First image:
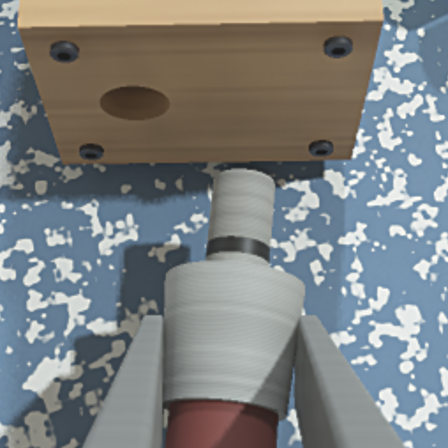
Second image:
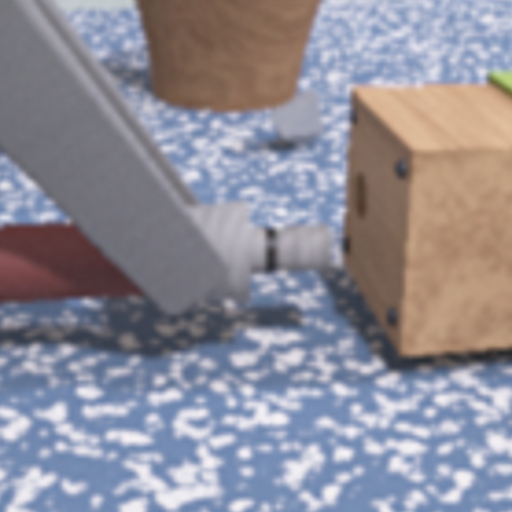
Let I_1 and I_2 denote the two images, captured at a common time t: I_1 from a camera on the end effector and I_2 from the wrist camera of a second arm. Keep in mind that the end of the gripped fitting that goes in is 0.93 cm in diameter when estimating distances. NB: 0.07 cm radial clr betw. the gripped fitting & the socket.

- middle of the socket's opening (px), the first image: [134, 103]
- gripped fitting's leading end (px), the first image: [244, 181]
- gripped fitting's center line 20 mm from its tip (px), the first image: [232, 309]
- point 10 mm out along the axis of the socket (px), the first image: [133, 163]
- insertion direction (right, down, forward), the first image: [0.00, -0.92, 0.40]
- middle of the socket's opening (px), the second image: [360, 195]
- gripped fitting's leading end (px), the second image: [328, 246]
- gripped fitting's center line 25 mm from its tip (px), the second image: [202, 253]
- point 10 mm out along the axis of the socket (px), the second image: [315, 197]
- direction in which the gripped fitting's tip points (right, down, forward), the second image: [0.98, -0.01, 0.19]
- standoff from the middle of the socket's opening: 10.9 mm
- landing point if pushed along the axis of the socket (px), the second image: [379, 243]
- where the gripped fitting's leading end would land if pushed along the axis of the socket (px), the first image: [243, 116]
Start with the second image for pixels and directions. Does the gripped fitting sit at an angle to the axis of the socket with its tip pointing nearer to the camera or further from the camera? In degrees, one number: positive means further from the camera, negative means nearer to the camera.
-6
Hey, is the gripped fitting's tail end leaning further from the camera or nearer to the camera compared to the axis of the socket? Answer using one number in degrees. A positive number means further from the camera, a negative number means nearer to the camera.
6
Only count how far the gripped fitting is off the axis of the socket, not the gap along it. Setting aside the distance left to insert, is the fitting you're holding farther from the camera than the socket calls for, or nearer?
Nearer
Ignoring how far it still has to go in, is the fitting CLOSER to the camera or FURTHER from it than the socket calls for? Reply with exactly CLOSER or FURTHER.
CLOSER
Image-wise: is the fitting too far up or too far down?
Too far down
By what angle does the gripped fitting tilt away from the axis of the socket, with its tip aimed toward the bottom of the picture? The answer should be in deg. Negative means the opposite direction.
0
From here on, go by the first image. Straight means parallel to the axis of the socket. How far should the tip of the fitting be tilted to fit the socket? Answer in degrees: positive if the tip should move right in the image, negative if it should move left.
-6°
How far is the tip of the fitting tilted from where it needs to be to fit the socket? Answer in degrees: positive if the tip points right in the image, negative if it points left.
+6°
